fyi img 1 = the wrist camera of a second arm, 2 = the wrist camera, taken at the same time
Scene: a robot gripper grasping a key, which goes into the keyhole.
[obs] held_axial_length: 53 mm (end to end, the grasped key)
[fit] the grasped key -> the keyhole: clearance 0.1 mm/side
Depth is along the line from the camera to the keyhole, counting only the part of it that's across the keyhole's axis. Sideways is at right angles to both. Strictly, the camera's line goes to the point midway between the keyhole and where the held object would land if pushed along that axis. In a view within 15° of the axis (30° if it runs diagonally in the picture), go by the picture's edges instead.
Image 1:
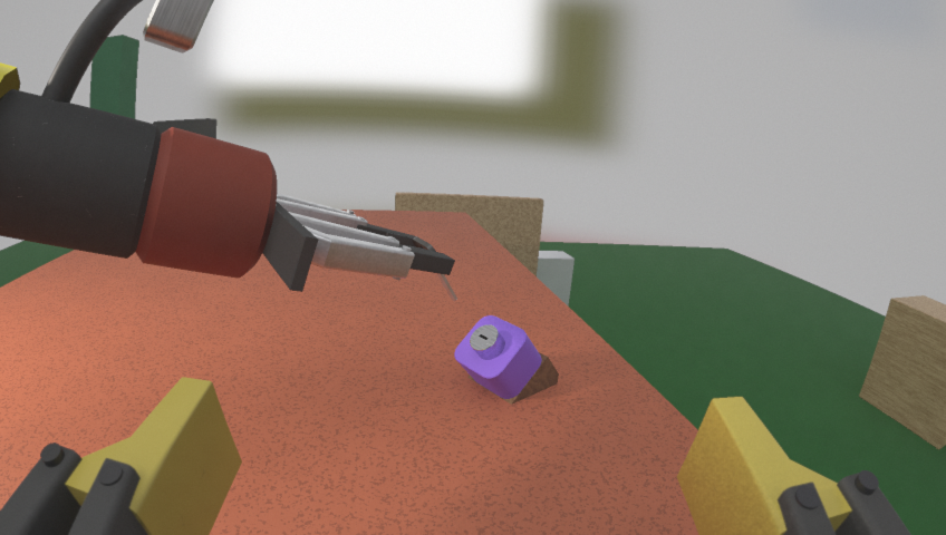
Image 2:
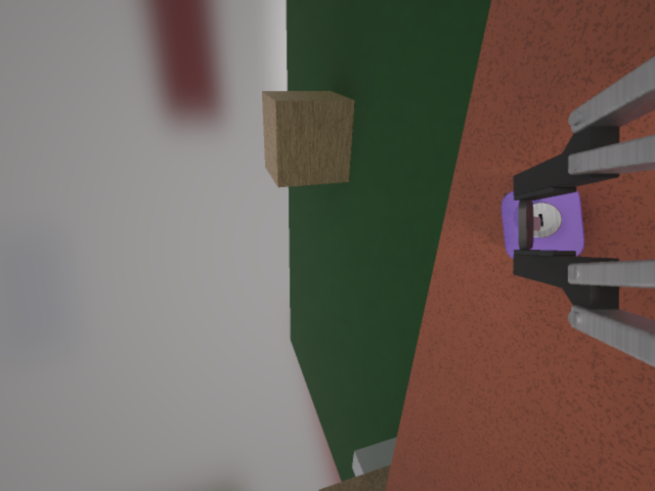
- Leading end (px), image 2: (538, 224)
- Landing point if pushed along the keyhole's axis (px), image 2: (540, 221)
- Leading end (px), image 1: (454, 300)
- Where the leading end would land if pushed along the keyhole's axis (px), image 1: (482, 336)
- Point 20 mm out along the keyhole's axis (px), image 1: (471, 321)
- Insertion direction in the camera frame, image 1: [0.44, 0.65, 0.62]
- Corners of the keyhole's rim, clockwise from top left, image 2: (538, 214), (542, 213), (543, 226), (539, 226)

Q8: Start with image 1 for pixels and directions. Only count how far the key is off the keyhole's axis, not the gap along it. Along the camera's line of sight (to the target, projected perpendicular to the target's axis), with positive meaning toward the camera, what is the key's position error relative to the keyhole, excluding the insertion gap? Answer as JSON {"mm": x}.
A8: {"mm": -1.0}

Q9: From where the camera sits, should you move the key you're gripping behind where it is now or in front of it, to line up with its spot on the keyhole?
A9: In front
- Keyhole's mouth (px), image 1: (483, 337)
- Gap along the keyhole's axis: 4.36 cm
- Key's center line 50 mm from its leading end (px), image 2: (523, 224)
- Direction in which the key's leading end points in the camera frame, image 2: [0.60, -0.05, 0.80]
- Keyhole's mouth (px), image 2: (541, 220)
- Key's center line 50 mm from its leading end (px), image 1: (423, 245)

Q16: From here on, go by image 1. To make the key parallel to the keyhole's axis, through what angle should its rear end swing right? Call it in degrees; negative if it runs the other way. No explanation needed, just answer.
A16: -6

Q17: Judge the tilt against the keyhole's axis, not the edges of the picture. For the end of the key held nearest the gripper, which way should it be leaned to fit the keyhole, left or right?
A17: left
